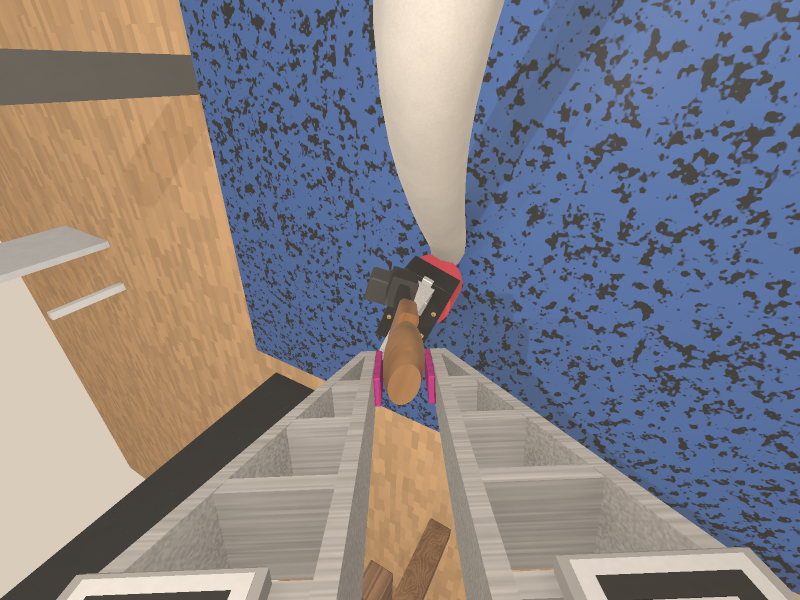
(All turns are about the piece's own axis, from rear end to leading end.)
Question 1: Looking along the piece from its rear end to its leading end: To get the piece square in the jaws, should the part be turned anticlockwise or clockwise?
anticlockwise
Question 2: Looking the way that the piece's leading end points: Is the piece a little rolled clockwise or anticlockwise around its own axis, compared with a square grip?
clockwise
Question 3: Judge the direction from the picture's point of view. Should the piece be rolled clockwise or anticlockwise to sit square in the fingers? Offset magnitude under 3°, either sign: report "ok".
anticlockwise
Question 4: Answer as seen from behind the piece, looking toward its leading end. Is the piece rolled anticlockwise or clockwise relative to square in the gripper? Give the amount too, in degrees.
20° clockwise
